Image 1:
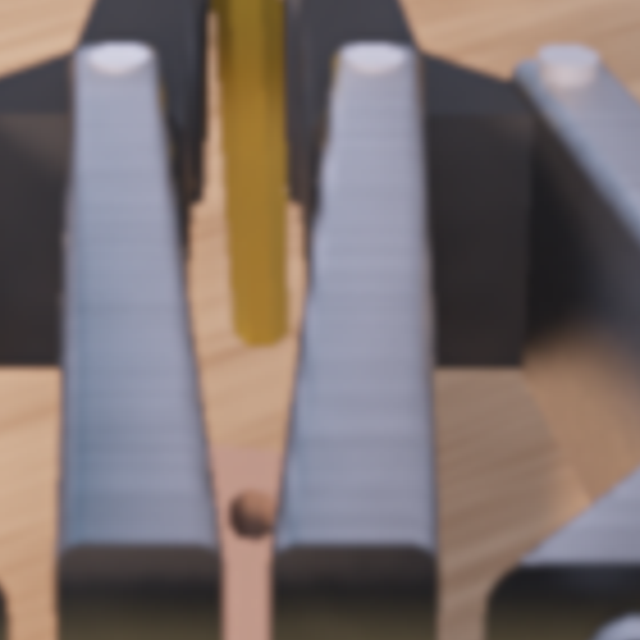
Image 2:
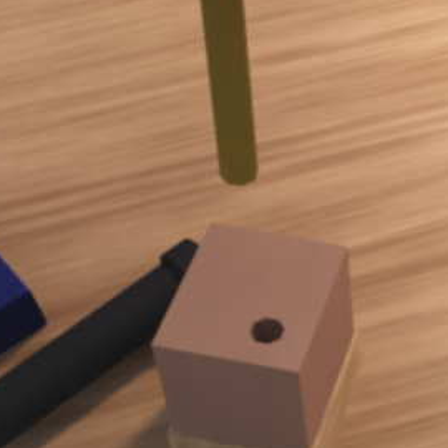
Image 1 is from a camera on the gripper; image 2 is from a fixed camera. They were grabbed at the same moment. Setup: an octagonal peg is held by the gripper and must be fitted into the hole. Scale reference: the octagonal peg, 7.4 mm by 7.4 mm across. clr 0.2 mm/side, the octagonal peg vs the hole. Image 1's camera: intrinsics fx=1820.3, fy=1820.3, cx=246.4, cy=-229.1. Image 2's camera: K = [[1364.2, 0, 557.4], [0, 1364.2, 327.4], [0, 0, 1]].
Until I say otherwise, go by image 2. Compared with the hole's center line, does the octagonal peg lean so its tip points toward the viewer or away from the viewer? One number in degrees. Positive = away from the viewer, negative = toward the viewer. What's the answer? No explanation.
-2
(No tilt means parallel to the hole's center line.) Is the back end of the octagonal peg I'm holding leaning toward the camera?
No.
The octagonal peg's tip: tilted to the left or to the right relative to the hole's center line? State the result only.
Left
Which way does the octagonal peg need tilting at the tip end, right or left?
Right
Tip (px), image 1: (261, 322)
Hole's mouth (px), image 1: (252, 515)
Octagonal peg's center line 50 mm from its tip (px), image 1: (250, 87)
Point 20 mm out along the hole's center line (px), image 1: (253, 445)
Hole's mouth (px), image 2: (267, 330)
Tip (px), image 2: (239, 174)
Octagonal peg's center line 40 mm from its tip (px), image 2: (223, 15)
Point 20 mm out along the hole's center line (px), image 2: (258, 274)
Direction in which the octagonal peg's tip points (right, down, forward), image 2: [-0.10, 0.67, 0.73]
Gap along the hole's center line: 51.2 mm
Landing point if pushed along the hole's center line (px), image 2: (263, 329)
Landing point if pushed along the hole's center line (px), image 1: (259, 516)
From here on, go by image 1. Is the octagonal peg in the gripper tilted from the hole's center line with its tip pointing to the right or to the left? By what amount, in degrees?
Right, 2°
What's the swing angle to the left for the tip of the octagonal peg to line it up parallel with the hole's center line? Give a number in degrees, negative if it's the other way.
2
